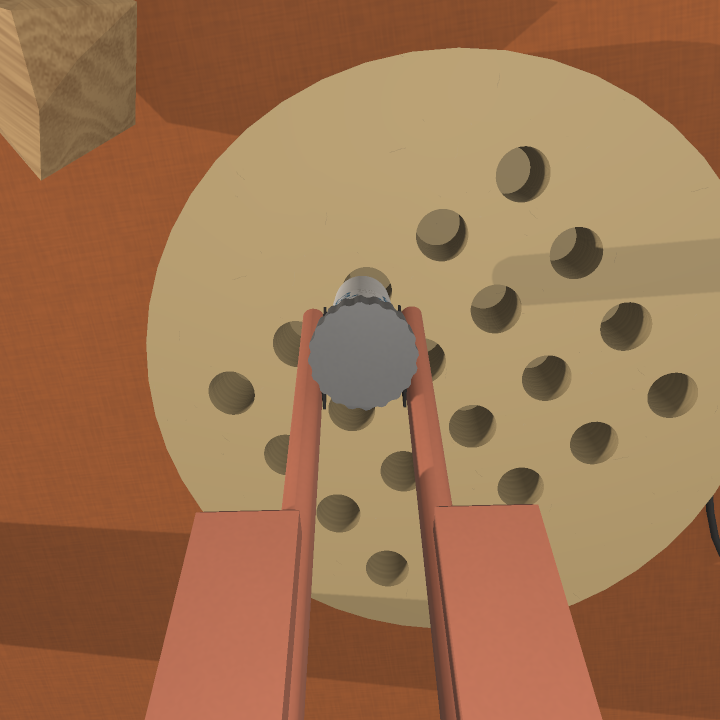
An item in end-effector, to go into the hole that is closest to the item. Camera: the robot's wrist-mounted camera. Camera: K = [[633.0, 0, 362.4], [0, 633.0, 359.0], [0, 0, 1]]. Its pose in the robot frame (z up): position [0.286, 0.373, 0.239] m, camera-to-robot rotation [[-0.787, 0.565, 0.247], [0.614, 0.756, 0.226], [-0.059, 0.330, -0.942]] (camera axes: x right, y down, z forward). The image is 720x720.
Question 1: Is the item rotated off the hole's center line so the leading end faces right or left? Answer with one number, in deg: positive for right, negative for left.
-4

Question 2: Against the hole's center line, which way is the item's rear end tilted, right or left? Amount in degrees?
4° right

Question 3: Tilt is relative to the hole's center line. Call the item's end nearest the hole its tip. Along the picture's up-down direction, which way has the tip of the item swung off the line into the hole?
Downward

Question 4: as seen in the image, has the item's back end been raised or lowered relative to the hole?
it's been raised.

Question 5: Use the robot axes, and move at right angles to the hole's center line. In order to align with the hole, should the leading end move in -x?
no

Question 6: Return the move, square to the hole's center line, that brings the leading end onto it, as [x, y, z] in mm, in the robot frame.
[1.1, 1.8, 0.0]

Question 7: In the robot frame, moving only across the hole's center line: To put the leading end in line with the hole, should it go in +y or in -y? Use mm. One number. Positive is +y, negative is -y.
+2

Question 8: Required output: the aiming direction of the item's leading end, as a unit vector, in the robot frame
[0.12, 0.05, -0.99]

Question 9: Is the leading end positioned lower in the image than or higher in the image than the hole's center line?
higher

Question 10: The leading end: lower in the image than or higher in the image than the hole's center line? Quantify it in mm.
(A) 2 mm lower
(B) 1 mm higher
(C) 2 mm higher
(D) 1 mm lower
C
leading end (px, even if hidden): (362, 302)
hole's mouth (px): (366, 291)
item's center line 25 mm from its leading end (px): (362, 315)
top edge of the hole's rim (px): (366, 266)
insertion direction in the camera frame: [0.06, -0.33, 0.94]
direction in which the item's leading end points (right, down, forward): [0.00, -0.22, 0.98]

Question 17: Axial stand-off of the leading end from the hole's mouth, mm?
Unclear from nearly end-on: roughly 19 to 41 mm. A side view would settle it.
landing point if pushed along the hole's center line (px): (366, 285)
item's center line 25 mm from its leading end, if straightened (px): (356, 326)
